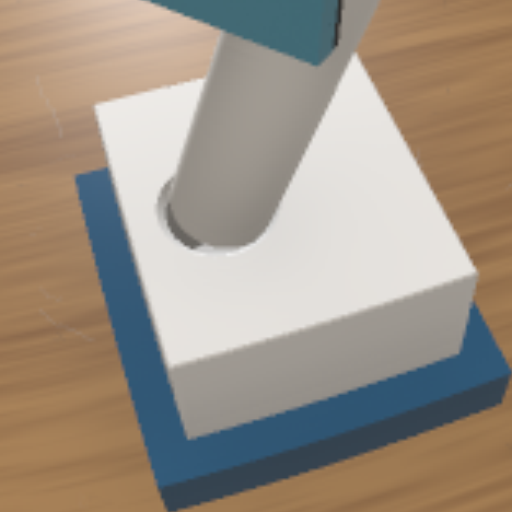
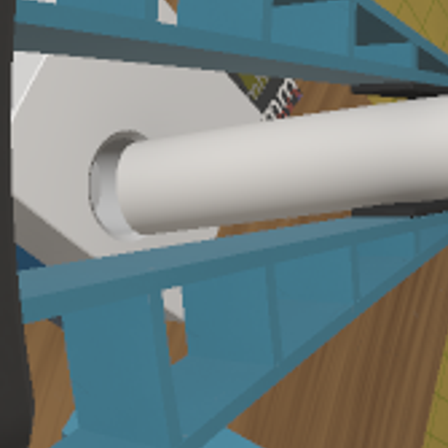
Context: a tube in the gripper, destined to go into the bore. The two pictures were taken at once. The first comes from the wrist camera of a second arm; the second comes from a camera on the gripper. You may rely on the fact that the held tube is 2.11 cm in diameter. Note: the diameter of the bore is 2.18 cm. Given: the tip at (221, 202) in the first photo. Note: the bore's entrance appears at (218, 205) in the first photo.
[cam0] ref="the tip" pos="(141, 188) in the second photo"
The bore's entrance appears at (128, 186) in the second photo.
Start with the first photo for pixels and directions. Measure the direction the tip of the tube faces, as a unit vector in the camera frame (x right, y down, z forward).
[-0.27, 0.66, 0.70]
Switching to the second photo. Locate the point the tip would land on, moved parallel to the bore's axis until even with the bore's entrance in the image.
(133, 188)
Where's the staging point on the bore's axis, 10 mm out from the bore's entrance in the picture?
(153, 186)
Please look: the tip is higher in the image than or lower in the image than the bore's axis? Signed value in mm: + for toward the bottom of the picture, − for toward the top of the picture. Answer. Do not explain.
0.6
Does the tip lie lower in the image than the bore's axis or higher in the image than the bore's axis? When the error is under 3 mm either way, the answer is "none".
none
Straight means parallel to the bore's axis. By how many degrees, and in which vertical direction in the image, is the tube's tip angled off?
6° down
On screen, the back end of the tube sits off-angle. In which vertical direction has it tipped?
Up
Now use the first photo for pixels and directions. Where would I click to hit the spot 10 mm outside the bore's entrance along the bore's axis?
(214, 174)
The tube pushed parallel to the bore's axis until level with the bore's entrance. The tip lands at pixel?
(222, 211)
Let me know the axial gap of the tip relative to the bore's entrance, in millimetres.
3.2 mm
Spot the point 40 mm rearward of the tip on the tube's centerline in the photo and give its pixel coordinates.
(270, 81)
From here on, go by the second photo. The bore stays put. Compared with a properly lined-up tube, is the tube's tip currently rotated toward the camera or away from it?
The tip is rotated 16° toward the camera.
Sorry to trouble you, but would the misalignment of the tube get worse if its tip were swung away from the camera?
No
